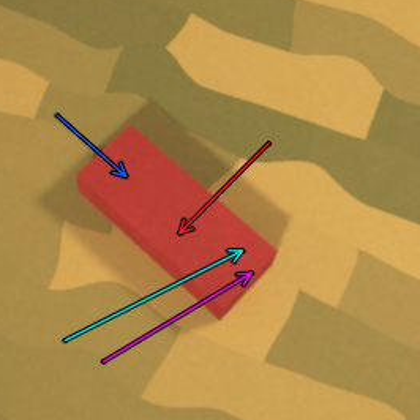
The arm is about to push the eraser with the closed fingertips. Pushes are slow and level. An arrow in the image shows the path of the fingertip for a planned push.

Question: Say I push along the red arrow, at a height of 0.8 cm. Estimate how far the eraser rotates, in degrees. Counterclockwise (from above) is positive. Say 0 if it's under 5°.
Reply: -31
